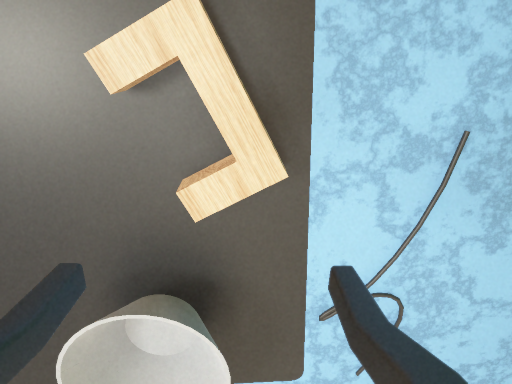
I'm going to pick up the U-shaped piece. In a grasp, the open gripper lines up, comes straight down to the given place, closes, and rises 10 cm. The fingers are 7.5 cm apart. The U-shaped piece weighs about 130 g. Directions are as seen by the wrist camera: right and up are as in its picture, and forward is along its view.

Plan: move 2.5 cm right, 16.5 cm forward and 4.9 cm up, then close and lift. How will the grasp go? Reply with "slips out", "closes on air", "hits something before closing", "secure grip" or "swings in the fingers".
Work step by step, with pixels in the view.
Open fingertips: (222, 162) and (314, 164)
Their height above the table: 1.2 cm
Way in: a finger hits the U-shaped piece at (211, 174).
Answer: hits something before closing

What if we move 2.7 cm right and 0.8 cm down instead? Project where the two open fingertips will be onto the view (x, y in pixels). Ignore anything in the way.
(171, 304) and (414, 305)

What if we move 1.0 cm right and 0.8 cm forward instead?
(128, 270) and (354, 272)

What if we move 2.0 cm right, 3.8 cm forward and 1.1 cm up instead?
(179, 228) and (355, 230)
